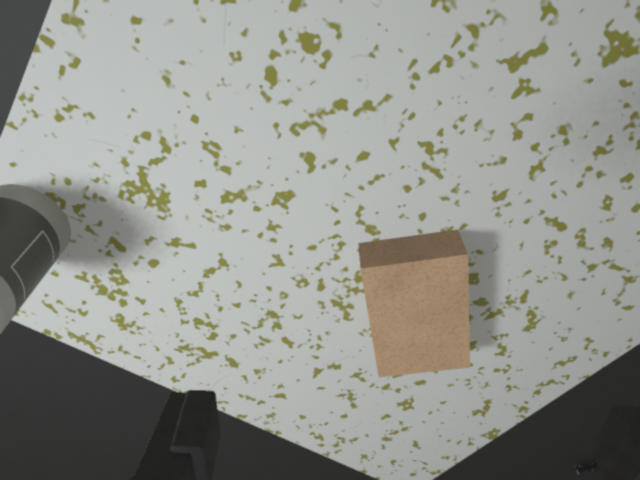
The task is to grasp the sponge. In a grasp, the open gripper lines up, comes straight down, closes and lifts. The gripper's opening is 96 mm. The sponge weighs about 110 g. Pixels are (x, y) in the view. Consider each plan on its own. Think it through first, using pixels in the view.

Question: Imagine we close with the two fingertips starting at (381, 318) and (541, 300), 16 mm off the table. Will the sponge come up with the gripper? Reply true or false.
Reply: Way in: a finger hits the sponge at (374, 339).
Answer: false

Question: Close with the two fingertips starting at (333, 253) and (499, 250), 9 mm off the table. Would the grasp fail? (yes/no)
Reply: Way in: clear.
The fingers overlap it by 16 mm from their tips.
Width at the pads: 59 mm
Once gripped, the pads press on it head-on.
Weight: about 110 g
Center of mass: (416, 307), 41 mm horizontally from the middle of where it's gripped
The pads can hold that.
Answer: no

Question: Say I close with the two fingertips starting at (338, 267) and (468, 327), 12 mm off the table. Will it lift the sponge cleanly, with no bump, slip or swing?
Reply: Way in: a finger hits the sponge at (465, 351).
Answer: No.

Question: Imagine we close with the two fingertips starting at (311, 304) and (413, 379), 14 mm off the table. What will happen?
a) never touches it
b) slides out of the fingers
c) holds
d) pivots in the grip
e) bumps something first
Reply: Way in: clear.
The fingers overlap it by 11 mm from their tips.
They meet a corner or a slope.
That's too steep for friction to hold.
Answer: b

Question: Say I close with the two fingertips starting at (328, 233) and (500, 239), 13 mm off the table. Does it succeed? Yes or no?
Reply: Way in: clear.
The fingers overlap it by 12 mm from their tips.
They meet a corner or a slope.
That's too steep for friction to hold.
Answer: No

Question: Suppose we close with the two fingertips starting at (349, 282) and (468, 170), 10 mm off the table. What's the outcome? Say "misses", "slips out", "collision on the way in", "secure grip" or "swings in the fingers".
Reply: Way in: clear.
The fingers overlap it by 16 mm from their tips.
They meet a corner or a slope.
That's too steep for friction to hold.
Answer: slips out
